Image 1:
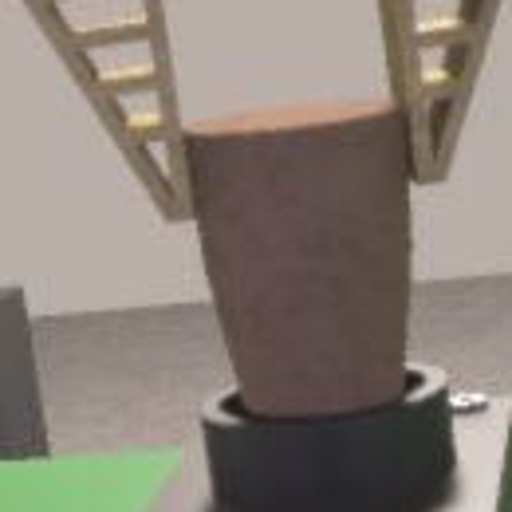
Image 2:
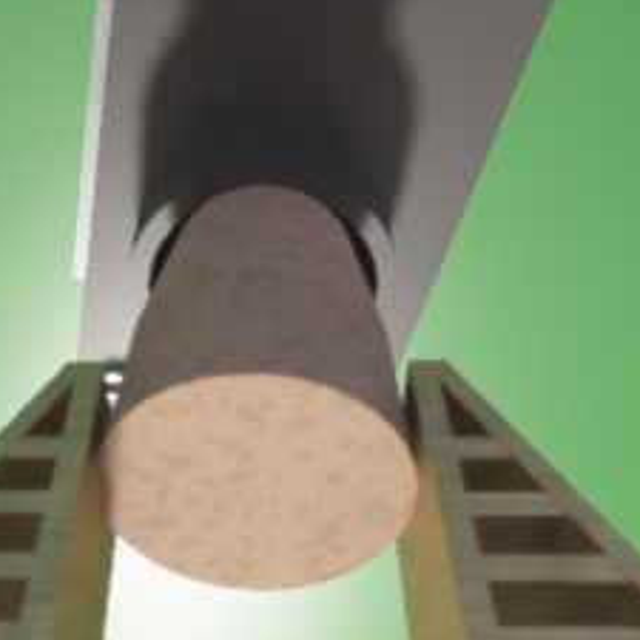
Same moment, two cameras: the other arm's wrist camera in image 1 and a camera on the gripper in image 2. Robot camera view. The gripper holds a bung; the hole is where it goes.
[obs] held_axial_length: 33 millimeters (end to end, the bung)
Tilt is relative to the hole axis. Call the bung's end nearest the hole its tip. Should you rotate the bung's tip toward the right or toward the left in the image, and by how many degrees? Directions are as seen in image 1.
Toward the right, 1.7°
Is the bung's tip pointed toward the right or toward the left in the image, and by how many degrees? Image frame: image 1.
Toward the left, 1.7°
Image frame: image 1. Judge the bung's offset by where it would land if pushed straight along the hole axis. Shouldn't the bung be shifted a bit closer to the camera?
No
